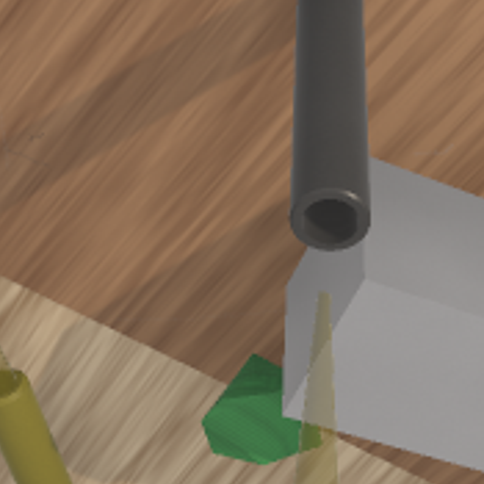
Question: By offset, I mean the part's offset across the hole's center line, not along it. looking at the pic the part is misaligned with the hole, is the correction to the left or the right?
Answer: to the right

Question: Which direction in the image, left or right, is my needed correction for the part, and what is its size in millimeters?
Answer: Right, 0.8 mm

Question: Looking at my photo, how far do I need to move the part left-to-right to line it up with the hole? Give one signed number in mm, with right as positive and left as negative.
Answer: +0.8 mm

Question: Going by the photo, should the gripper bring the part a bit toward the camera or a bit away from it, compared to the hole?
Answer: A bit away from the camera, 12.1 mm.

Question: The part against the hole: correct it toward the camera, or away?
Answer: away
